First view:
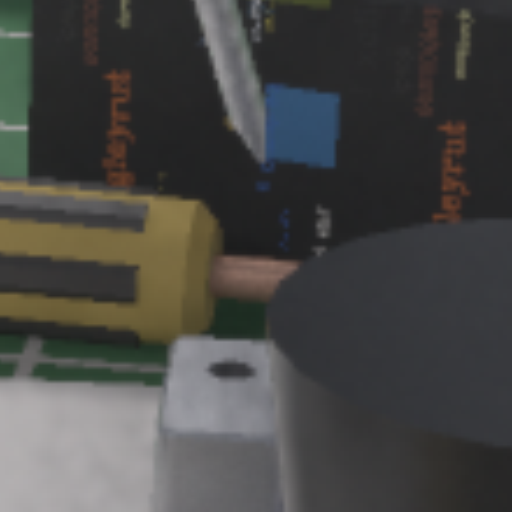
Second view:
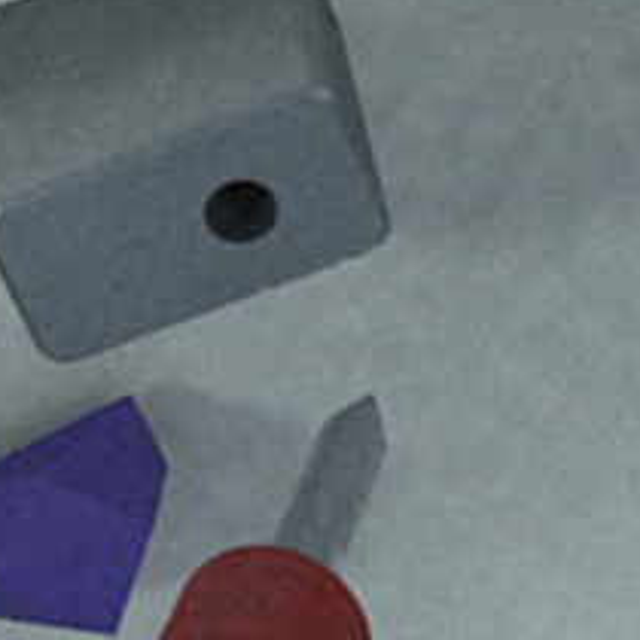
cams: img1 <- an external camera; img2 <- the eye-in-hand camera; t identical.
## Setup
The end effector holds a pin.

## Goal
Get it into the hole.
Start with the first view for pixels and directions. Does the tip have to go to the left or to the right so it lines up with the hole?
Left

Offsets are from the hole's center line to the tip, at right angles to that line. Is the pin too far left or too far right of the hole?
right

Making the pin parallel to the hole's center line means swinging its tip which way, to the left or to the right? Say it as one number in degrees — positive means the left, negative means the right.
16

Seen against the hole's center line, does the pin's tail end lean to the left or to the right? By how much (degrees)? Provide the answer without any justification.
16 degrees left

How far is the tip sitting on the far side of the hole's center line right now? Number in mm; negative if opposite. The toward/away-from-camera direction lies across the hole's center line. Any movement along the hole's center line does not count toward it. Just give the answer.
6.8

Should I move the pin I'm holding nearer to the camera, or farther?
I should move it nearer.

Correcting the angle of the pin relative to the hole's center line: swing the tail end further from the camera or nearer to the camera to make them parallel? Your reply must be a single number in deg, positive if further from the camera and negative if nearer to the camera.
13

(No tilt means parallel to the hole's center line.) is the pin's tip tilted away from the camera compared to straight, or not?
yes
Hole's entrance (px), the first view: (231, 370)
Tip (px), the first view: (261, 161)
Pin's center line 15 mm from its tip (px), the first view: (233, 65)
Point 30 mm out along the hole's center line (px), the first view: (242, 154)
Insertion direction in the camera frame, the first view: [-0.03, 0.91, 0.42]
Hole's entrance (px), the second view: (241, 211)
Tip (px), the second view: (371, 397)
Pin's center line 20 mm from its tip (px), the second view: (319, 523)
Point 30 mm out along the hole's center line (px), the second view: (280, 432)
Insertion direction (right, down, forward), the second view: [-0.07, -0.39, 0.92]
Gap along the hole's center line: 26.8 mm
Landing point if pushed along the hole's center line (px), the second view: (327, 204)
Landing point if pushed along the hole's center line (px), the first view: (251, 351)
